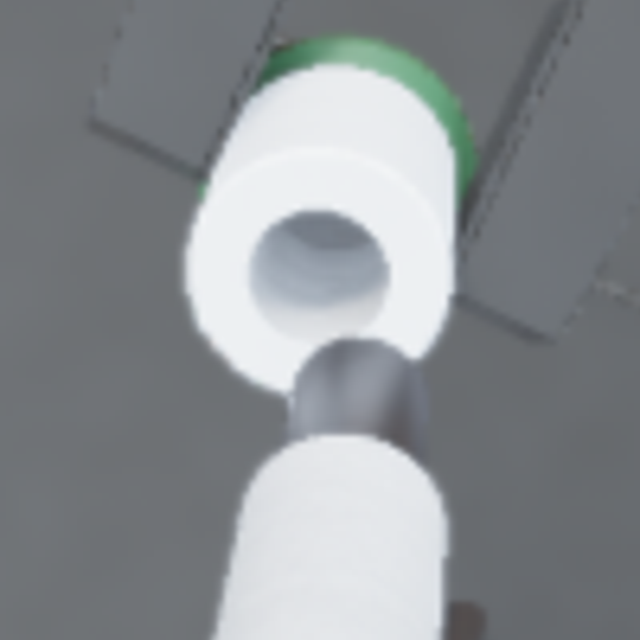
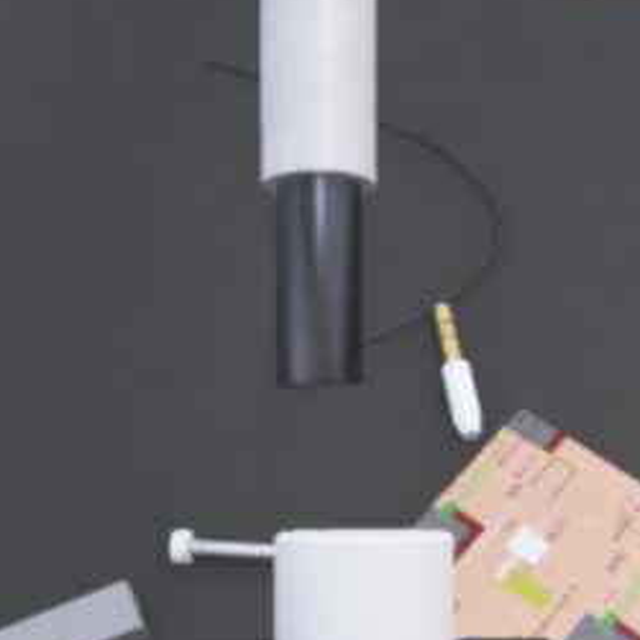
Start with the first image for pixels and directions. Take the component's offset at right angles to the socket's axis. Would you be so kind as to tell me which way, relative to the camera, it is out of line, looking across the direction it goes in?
Away from the camera

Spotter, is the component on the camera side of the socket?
No

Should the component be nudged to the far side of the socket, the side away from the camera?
No

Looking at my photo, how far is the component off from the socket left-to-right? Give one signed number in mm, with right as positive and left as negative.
+3.6 mm

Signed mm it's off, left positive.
-3.6 mm
